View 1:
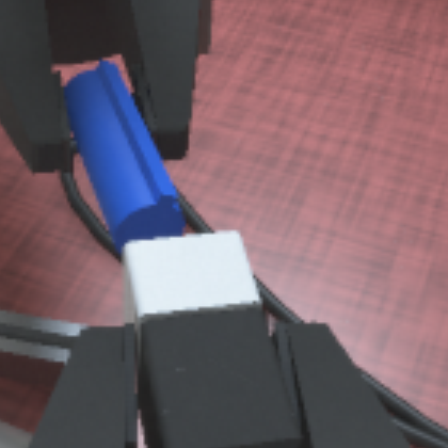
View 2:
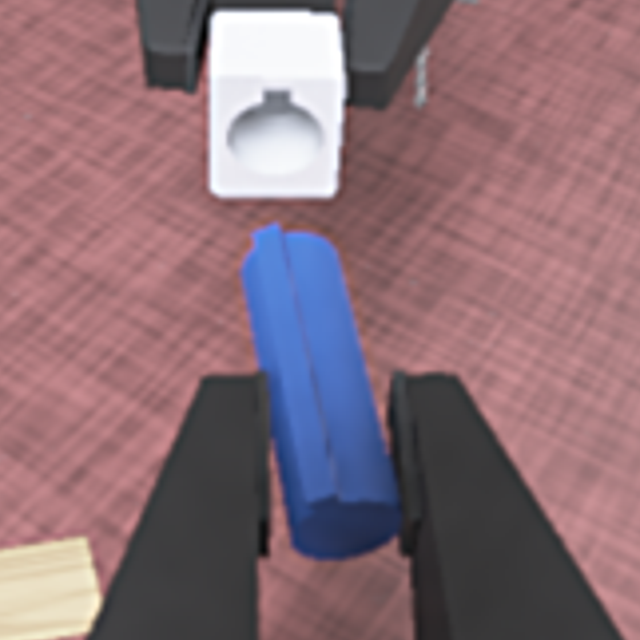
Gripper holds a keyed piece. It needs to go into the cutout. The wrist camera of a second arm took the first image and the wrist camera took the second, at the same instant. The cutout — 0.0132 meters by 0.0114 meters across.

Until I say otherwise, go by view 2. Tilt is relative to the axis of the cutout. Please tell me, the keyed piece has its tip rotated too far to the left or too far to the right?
Too far to the left.
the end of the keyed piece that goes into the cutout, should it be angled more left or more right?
right
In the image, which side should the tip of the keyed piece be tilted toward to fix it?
Right
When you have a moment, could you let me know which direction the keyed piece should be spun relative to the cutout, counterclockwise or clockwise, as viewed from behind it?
Clockwise
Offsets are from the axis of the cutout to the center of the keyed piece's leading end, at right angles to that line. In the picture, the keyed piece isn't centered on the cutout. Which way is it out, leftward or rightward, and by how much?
Rightward, 1.2 mm
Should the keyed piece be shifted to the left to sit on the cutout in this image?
Yes
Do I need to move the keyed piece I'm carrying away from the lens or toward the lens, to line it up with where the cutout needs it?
I need to move it toward the lens.
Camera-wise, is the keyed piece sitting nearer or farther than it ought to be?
farther
